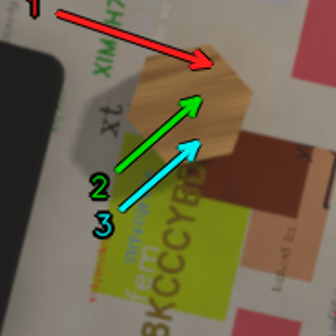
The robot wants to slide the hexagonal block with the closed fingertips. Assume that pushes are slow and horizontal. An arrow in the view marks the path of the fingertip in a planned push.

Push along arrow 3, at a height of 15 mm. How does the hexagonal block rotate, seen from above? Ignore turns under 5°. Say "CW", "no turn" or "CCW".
CCW
